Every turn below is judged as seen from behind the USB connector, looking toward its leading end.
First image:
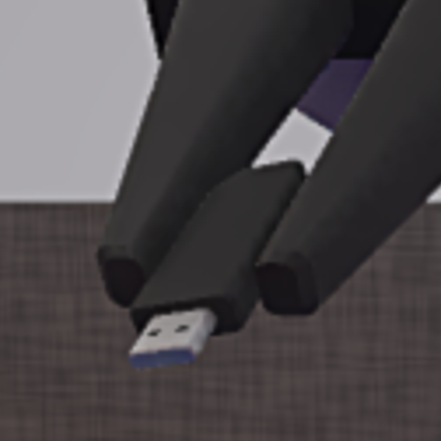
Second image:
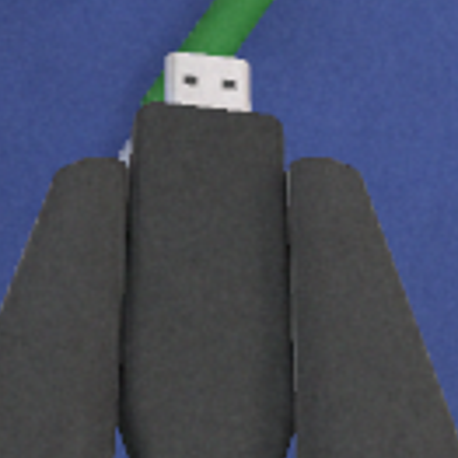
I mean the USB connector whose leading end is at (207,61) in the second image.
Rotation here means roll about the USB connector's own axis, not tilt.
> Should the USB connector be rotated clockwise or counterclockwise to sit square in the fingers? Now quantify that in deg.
12° counterclockwise
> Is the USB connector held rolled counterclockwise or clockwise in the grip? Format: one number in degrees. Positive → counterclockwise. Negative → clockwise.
-12
